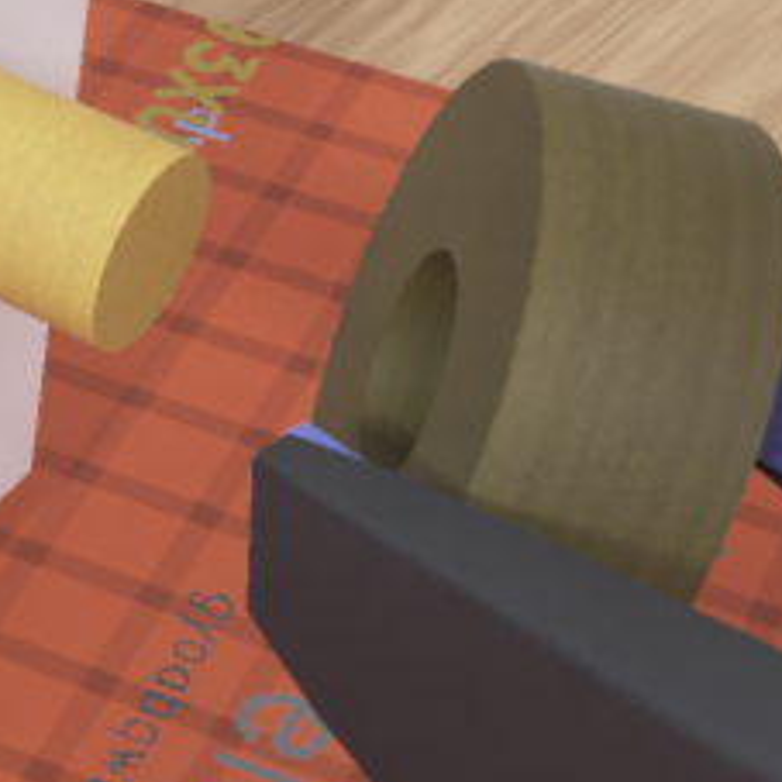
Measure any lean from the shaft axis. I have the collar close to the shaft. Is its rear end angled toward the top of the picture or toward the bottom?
Top
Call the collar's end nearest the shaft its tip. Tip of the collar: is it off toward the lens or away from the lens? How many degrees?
Toward the lens, 32°
